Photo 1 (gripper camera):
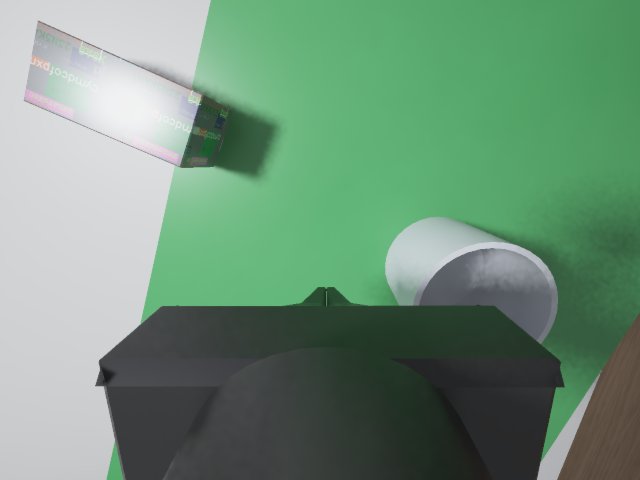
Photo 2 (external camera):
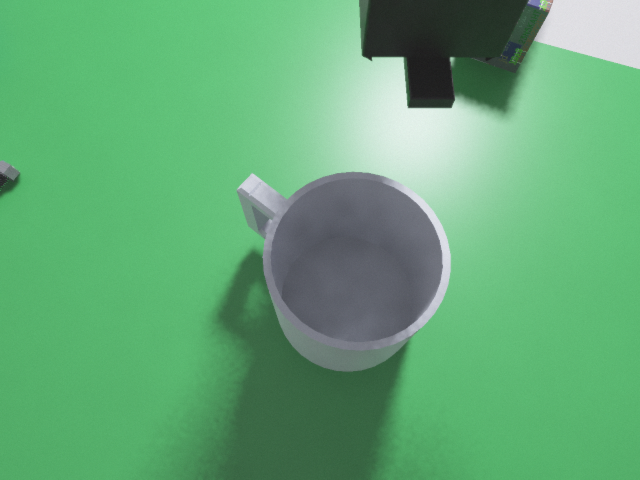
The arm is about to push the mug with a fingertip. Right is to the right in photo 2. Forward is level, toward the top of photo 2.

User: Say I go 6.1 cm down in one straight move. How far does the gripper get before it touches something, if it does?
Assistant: All the way
